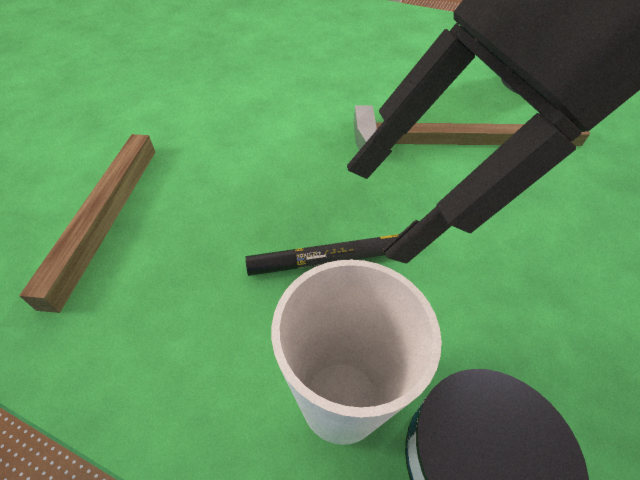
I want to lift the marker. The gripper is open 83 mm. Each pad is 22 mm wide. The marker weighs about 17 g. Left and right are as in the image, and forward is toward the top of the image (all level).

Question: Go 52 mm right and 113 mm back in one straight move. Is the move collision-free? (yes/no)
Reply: yes
